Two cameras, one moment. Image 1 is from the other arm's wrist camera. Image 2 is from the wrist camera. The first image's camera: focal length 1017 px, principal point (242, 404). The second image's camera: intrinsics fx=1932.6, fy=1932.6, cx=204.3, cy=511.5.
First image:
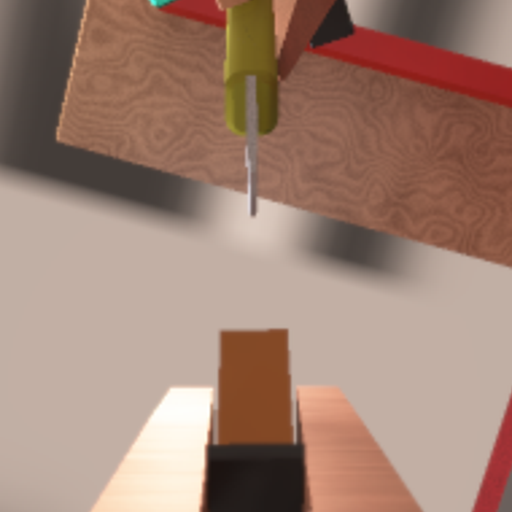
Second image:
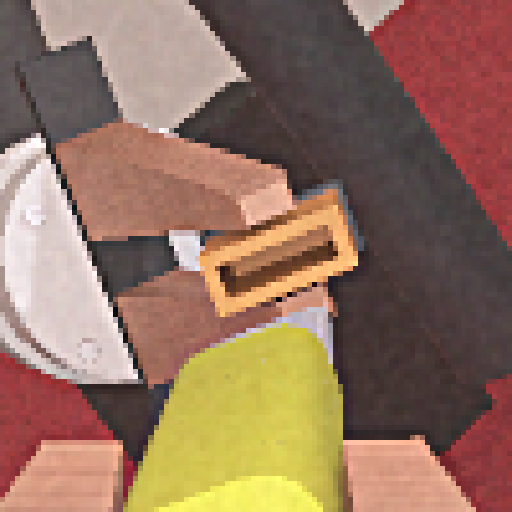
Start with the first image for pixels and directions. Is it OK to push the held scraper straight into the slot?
Yes. It's lined up and straight, so slide it straight in.
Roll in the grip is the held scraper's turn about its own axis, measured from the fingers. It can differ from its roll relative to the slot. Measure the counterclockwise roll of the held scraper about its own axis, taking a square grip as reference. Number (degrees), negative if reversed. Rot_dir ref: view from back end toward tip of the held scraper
21
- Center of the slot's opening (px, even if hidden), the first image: (254, 389)
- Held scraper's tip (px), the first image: (252, 194)
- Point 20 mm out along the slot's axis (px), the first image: (253, 321)
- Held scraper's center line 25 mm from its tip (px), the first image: (252, 144)
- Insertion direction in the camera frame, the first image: [0.00, 0.65, -0.76]
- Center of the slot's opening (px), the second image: (277, 261)
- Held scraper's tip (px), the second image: (270, 326)
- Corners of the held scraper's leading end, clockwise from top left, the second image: (231, 336), (307, 308), (310, 316), (234, 344)
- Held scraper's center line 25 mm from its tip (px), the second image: (264, 359)
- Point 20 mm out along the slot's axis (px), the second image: (274, 278)
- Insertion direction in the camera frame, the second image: [0.06, -0.25, 0.97]
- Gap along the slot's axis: 69.5 mm
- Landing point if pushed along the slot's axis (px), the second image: (282, 260)
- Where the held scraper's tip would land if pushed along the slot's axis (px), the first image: (254, 393)
